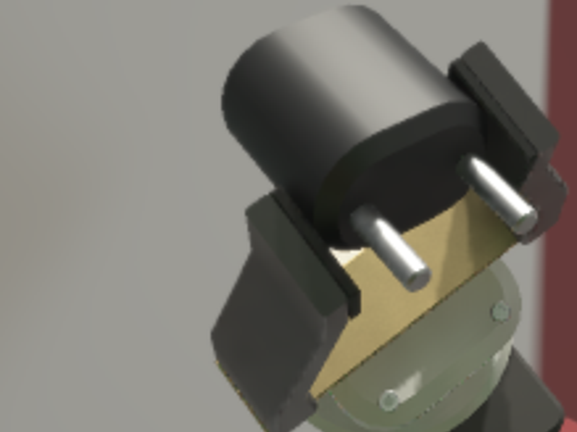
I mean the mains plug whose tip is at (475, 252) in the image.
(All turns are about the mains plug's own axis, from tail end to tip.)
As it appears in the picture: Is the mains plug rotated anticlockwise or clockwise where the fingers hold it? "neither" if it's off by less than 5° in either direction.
clockwise
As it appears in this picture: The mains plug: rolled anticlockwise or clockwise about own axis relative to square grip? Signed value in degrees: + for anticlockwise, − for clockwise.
-17
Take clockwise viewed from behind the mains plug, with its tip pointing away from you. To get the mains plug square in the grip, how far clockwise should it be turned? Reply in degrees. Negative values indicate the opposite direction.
+17
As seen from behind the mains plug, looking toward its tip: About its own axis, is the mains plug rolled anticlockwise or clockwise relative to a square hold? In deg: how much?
17° anticlockwise
